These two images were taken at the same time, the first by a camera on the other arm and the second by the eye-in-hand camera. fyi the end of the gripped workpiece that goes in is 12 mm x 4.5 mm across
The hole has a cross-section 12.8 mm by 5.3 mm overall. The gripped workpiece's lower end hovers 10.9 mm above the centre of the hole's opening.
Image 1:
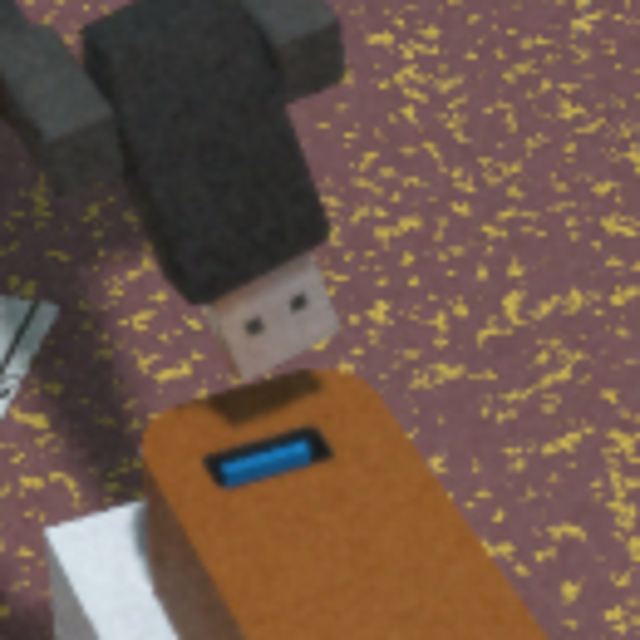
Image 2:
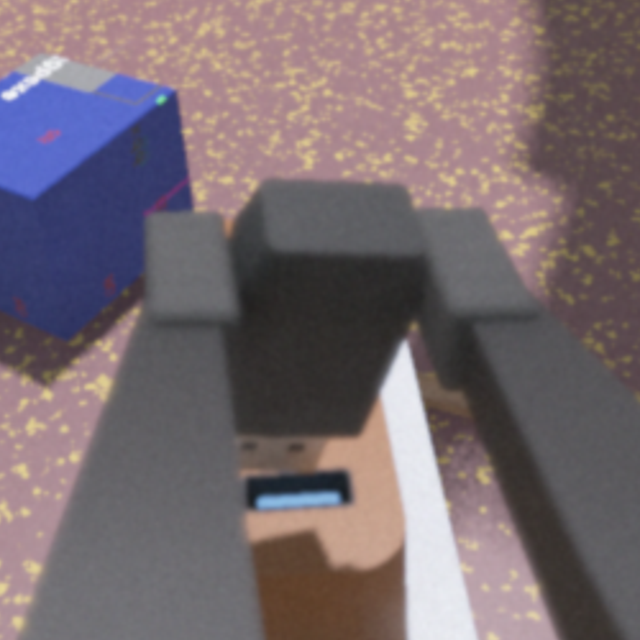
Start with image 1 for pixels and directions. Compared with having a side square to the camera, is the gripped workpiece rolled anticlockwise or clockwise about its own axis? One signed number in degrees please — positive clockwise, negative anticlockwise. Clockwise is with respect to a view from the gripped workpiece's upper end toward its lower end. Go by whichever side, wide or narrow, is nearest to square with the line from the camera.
-14
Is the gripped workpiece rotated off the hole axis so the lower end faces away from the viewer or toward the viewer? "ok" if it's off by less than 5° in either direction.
Toward
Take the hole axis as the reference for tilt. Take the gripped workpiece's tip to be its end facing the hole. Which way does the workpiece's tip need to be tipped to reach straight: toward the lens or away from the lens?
Away from the lens, by 7°.
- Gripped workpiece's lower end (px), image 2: (261, 454)
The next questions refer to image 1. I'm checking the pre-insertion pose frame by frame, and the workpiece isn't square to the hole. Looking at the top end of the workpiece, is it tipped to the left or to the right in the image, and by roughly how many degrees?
To the left, about 17°
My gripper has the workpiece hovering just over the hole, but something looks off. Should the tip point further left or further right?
Further left.
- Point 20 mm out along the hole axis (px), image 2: (285, 370)
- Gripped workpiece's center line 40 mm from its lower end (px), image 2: (337, 226)
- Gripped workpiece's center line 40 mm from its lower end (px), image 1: (156, 23)
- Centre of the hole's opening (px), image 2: (297, 490)
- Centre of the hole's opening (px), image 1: (268, 457)
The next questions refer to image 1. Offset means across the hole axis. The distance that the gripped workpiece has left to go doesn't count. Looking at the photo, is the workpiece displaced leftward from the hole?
No
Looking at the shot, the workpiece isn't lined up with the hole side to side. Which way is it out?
Right
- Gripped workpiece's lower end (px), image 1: (285, 350)
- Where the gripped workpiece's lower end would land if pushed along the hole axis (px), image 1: (286, 427)
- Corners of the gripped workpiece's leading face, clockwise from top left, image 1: (227, 368), (324, 315), (342, 331), (244, 385)
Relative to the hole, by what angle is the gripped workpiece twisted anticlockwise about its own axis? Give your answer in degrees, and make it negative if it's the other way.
+3
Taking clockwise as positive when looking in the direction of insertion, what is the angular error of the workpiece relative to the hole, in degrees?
-3°
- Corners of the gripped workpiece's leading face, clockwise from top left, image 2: (207, 435), (310, 437), (316, 473), (210, 471)
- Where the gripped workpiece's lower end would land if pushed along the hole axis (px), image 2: (269, 516)
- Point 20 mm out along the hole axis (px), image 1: (265, 312)
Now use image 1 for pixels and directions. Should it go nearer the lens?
Yes
